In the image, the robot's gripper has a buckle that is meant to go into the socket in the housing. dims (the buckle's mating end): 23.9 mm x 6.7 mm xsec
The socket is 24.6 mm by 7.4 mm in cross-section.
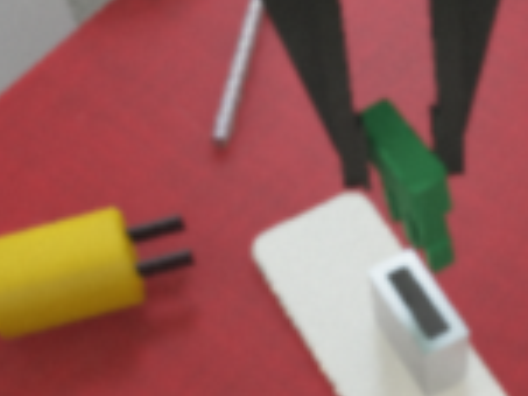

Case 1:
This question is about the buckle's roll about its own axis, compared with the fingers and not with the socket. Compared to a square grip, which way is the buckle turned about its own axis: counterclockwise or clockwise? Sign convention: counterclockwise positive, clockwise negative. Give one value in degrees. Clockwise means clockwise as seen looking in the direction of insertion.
23
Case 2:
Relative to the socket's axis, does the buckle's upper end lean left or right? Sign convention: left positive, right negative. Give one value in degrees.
7
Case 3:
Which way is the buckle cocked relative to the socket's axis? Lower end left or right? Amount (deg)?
right, 7°
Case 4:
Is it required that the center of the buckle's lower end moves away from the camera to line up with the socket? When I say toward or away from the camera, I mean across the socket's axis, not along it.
no
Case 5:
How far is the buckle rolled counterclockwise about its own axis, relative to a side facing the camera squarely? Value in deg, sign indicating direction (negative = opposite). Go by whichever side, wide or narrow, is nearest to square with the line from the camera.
20
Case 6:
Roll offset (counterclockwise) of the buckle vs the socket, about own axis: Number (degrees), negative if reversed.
1
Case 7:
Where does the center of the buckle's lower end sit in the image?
(422,239)
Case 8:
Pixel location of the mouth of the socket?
(417,301)
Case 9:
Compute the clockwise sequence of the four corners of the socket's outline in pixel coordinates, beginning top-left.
(382,274), (406,262), (453,329), (429,342)
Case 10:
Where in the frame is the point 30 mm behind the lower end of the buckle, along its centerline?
(403,163)
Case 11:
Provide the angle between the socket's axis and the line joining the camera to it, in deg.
32°
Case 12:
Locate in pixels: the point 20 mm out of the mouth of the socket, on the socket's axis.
(415,258)
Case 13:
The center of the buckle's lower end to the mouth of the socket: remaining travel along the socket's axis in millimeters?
18.1 mm
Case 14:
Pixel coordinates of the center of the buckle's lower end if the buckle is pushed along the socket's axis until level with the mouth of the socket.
(424,279)
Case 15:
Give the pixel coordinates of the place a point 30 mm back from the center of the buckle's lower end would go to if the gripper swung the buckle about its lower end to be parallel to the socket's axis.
(419,161)
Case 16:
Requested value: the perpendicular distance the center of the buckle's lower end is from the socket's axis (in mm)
7.1 mm
